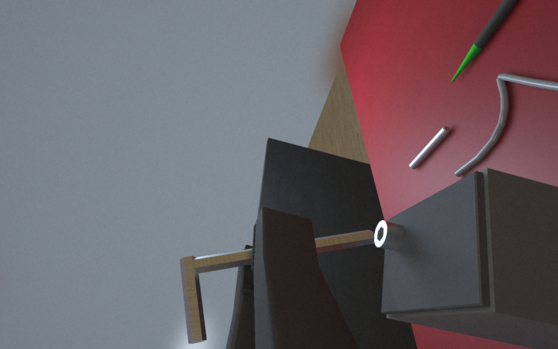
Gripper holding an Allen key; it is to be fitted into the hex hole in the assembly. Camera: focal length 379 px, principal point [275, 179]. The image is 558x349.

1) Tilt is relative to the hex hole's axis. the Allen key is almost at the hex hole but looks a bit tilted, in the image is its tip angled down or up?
its tip is angled up.
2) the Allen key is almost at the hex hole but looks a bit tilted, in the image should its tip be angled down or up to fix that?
its tip should be angled down.
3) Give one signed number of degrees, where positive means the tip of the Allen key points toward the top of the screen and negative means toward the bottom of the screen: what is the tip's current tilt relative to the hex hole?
21
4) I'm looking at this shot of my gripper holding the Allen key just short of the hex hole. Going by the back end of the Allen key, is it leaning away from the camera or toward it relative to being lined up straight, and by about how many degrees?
Toward the camera, 6°
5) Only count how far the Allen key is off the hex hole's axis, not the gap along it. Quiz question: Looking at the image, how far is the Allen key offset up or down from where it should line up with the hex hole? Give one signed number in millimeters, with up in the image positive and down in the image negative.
-2.0 mm
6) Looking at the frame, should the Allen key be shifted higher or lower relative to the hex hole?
Higher
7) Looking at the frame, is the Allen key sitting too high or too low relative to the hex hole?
Too low
